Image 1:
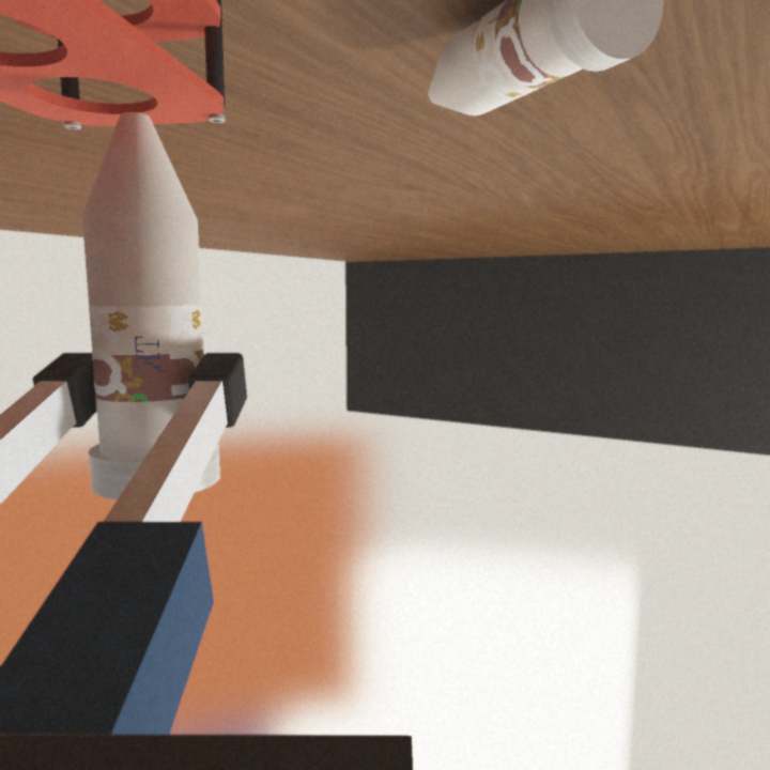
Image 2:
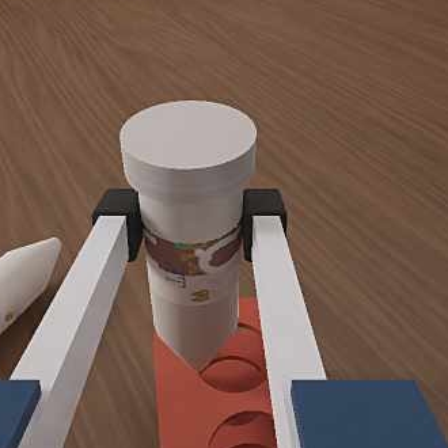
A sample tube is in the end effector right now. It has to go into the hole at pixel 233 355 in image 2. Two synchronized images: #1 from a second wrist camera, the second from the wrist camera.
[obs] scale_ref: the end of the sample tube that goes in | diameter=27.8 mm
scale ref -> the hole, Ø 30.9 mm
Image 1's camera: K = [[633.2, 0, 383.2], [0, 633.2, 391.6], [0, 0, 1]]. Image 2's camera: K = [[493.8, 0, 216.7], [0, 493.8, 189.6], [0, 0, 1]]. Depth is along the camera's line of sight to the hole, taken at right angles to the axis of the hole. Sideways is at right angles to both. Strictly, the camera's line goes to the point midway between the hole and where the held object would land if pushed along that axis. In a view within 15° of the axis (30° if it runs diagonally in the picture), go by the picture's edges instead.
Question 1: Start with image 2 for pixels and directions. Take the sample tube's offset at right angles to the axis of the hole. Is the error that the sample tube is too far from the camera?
No
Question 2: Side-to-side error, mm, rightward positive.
-12.9 mm
